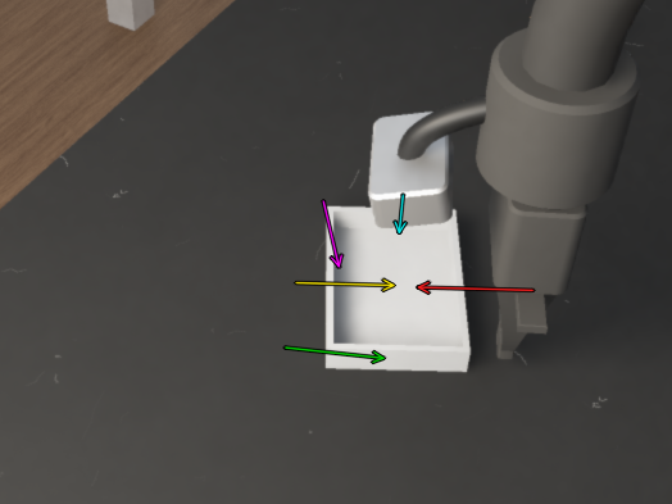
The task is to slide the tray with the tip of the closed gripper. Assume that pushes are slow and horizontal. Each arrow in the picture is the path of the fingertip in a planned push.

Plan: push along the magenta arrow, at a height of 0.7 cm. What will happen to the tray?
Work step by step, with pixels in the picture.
The push goes from (323, 201) to (338, 266).
In the picture, it goes mostly down.
The center of mass is at (393, 289).
The push's line passes left of the center of mass.
Pushing down, left of the center of mass, turns it counterclockwise.
Answer: It slides, and turns counterclockwise by about 20° (seen from above).
